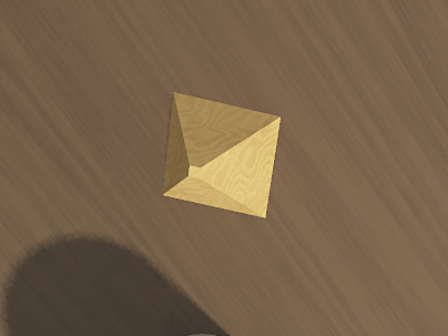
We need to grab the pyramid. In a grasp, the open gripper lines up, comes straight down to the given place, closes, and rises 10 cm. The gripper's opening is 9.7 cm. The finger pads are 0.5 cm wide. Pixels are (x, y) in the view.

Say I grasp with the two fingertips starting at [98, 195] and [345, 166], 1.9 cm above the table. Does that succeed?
No
